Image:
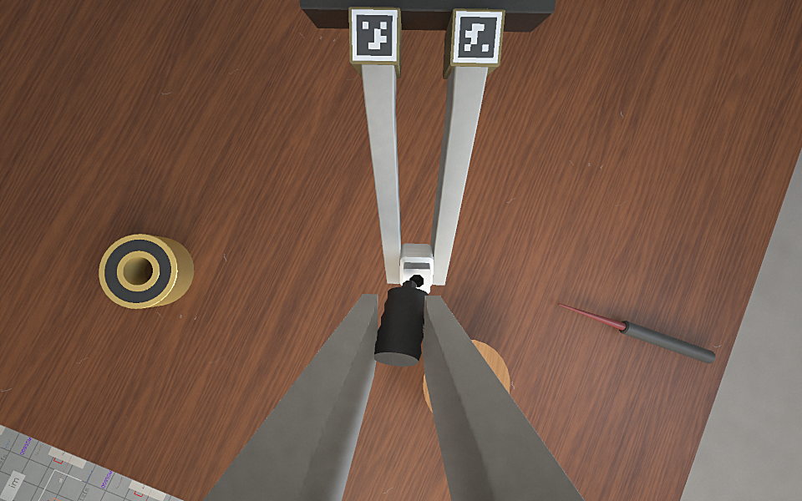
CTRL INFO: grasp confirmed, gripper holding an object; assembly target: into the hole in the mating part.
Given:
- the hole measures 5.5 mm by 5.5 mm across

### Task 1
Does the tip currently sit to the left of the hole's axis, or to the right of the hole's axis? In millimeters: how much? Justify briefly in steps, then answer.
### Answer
Tip at [409, 285], hole at [416, 281]
Gap along the axis ≈ 5.8 mm
Pushed straight in, it lands at [409, 278]
Its miss has a component of 7.0 px to the left
Scale that way ≈ 2.53 px/mm
Offset = 7.0 / 2.53 = 2.8 mm
Answer: 2.8 mm left
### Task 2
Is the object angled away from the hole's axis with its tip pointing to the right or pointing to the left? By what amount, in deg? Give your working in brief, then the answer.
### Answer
Tip at [409, 285]
30 mm back along its center line: [397, 349]
If it were straight, that would be at [409, 334]
The difference has a component of 12.8 px to the left
At about 3.28 px/mm, that's 12.8 / 3.28 = 3.9 mm
Its rear end leans asin(3.9 / 30) = 7° that way, so its tip points to the right
Answer: 7° right
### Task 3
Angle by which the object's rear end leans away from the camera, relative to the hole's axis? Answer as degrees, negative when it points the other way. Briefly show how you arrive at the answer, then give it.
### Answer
Tip at [409, 285]
30 mm back along its center line: [397, 349]
If it were straight, that would be at [409, 334]
The difference has a component of 17.0 px further from the camera
At about 2.65 px/mm, that's 17.0 / 2.65 = 6.4 mm
Its rear end leans asin(6.4 / 30) = 12° that way, so its tip points nearer to the camera
Answer: 12
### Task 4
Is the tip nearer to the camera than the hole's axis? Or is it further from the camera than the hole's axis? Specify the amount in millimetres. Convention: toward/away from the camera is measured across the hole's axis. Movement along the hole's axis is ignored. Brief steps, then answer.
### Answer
Tip at [409, 285], hole at [416, 281]
Gap along the axis ≈ 5.8 mm
Pushed straight in, it lands at [409, 278]
Its miss has a component of 3.3 px nearer to the camera
Scale that way ≈ 2.23 px/mm
Offset = 3.3 / 2.23 = 1.5 mm
Answer: 1.5 mm nearer
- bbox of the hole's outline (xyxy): [409, 274, 423, 287]
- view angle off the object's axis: 43°
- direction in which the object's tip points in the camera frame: [0.15, -0.59, 0.80]
